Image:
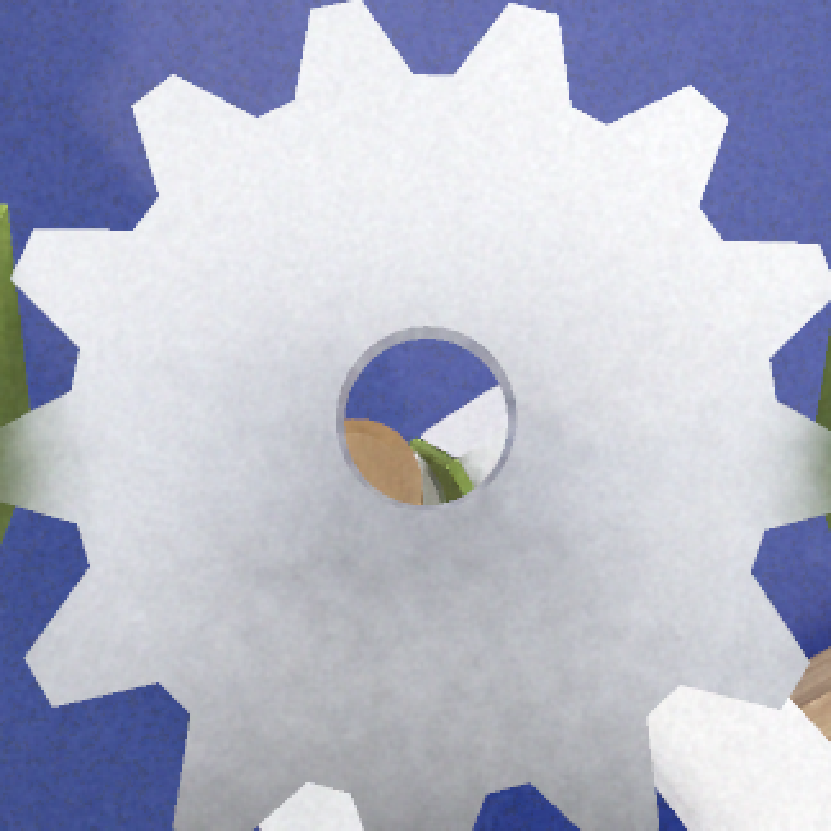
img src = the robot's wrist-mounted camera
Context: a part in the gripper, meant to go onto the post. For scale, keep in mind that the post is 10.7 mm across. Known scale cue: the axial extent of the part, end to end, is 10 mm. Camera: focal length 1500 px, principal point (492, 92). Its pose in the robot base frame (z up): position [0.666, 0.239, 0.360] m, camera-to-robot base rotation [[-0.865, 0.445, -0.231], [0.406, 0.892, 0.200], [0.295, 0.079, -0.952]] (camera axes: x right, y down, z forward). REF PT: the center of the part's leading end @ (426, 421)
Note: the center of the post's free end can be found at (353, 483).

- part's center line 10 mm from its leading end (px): (426, 417)
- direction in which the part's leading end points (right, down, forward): [-0.05, 0.23, 0.97]
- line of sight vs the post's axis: 9.7 degrees
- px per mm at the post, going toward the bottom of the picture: 13.0
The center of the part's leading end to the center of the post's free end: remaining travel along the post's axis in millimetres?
Unclear from nearly end-on: roughly 13 to 26 mm. A look from the side would settle it.
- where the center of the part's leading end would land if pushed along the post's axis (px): (426, 462)
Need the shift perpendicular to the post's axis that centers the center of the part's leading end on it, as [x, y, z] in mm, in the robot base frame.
[5.8, -1.2, -0.7]
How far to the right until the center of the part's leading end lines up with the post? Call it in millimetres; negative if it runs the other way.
-5.7
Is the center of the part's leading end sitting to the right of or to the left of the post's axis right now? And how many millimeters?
right, 5.7 mm
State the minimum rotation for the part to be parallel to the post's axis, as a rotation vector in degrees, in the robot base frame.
[9, -4, -2]
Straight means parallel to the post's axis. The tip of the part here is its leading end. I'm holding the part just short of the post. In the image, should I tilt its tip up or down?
Down
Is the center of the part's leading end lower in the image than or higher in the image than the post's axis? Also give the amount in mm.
higher, 1.7 mm
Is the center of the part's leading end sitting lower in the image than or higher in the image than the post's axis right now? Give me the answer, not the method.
higher
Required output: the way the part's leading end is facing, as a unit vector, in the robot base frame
[-0.08, 0.38, -0.92]
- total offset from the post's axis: 5.9 mm
